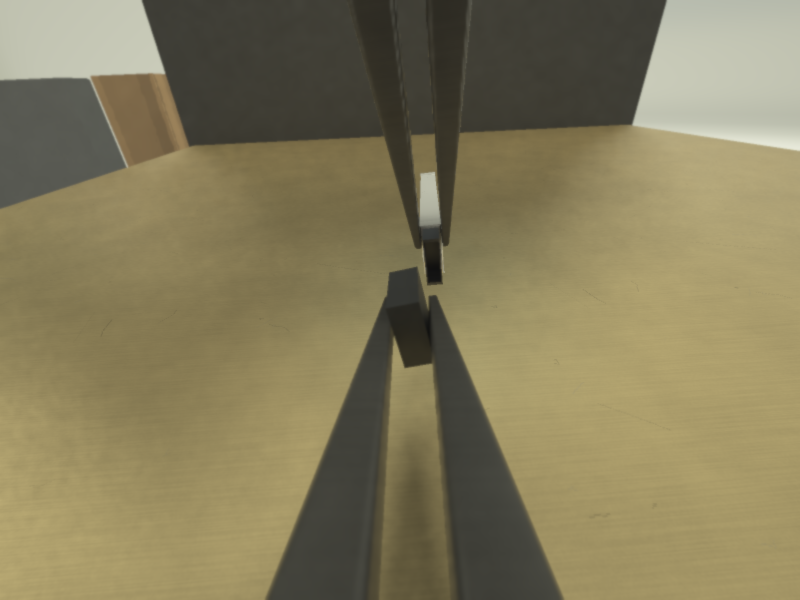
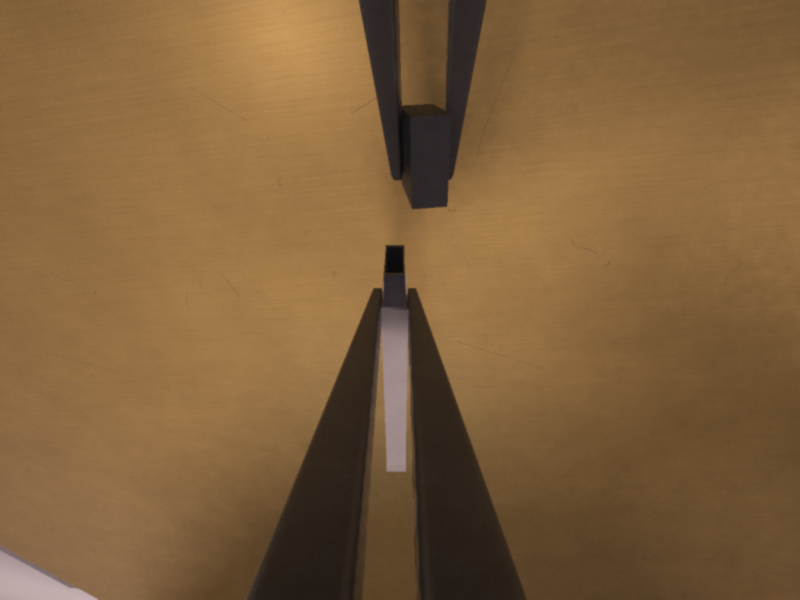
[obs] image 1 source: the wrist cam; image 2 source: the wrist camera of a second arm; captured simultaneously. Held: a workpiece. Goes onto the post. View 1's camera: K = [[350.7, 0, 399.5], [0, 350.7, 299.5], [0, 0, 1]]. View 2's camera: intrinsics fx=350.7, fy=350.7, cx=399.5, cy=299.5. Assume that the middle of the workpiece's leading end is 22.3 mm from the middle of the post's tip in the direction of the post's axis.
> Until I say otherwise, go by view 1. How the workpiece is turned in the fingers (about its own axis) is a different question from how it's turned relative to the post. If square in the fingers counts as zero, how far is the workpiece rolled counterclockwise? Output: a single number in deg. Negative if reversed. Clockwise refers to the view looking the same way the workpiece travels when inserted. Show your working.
Across its leading end, its midline runs from (397, 300) to (424, 295)
Square in the fingers, that would run from (397, 298) to (424, 297)
So it's rolled about 11° counterclockwise
Final answer: 11
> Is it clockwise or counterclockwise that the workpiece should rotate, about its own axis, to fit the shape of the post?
clockwise
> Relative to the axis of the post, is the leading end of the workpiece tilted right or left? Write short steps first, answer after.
Leading end at (411, 297)
20 mm back along its center line: (411, 327)
If it were straight, that would be at (409, 328)
The difference has a component of 2.0 px right
At about 2.87 px/mm, that's 2.0 / 2.87 = 0.7 mm
Its rear end leans asin(0.7 / 20) = 2° that way, so its leading end points left
Final answer: left
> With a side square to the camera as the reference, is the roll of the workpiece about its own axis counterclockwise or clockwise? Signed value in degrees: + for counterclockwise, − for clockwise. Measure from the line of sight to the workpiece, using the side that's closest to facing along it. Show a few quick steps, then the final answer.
Across its leading end, its midline runs from (397, 300) to (424, 295)
Square to the camera, that would run from (397, 298) to (424, 297)
So it's rolled about 13° counterclockwise
Final answer: 13
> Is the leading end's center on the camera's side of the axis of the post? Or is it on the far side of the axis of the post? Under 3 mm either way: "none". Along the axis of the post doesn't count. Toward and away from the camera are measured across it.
far side
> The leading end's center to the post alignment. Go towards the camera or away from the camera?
towards
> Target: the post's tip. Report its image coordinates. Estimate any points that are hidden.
(433, 262)
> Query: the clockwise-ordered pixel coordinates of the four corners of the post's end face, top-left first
(422, 239), (439, 238), (442, 284), (427, 285)
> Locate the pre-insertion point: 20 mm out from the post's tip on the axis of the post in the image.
(434, 285)
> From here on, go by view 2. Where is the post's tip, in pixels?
(394, 258)
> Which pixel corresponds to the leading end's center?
(422, 194)
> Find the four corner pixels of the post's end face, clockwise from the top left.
(385, 245), (404, 245), (404, 274), (383, 274)
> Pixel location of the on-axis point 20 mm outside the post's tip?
(394, 205)
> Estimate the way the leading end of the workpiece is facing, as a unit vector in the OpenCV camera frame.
[0.03, 0.82, 0.57]
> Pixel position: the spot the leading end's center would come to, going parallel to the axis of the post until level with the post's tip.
(420, 254)
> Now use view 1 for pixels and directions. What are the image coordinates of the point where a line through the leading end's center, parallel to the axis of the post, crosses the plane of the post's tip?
(412, 272)
